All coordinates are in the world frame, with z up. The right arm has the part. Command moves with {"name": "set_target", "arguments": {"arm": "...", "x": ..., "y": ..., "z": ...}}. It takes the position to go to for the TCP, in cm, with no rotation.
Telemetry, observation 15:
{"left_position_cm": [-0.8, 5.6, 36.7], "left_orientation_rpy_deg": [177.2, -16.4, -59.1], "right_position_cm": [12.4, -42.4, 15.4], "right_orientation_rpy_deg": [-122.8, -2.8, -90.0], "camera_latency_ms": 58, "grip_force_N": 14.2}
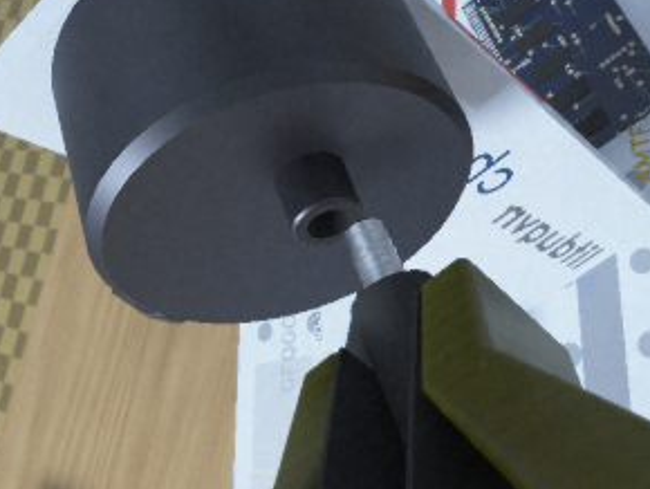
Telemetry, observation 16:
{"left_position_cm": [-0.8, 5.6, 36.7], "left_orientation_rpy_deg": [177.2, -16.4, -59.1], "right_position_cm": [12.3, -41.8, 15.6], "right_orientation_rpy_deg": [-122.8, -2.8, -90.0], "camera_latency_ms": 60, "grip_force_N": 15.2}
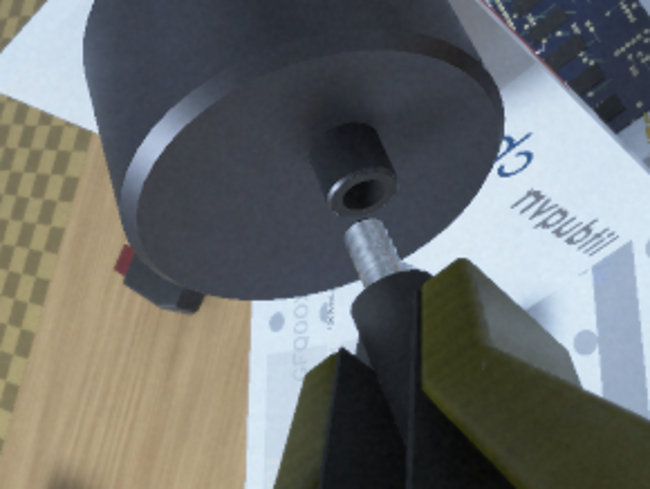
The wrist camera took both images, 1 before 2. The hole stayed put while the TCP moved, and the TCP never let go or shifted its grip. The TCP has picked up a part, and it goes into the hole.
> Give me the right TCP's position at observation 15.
[12.4, -42.4, 15.4]

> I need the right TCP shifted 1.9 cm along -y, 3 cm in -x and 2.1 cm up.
{"name": "set_target", "arguments": {"arm": "right", "x": 9.3, "y": -43.7, "z": 17.7}}
